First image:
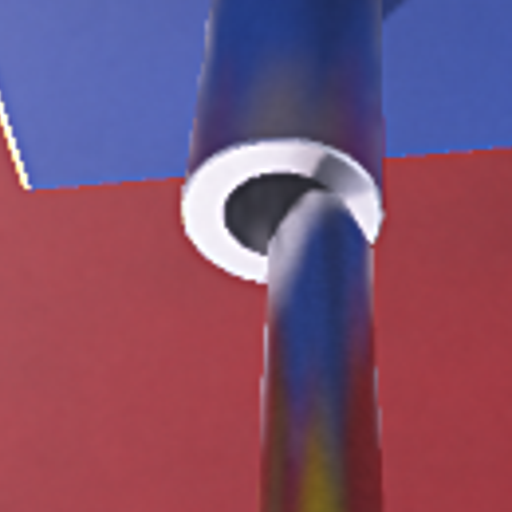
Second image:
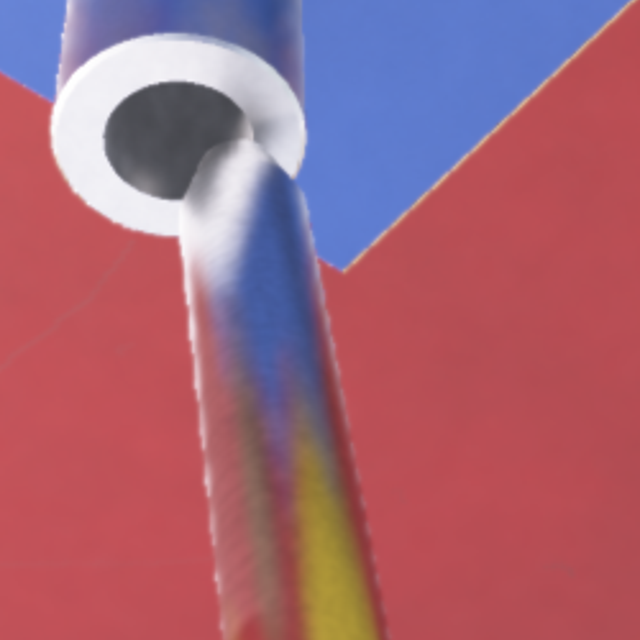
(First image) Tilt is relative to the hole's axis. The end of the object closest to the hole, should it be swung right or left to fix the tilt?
It should be swung right.

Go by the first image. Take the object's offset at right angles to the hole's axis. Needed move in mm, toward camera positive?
-3 mm

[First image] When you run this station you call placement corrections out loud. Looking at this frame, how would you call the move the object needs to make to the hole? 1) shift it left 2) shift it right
1

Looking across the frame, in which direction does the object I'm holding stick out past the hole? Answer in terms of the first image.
To the right.

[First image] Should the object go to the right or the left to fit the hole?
It should go to the left.

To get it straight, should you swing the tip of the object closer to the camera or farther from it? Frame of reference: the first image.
closer

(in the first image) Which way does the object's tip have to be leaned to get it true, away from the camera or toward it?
Toward
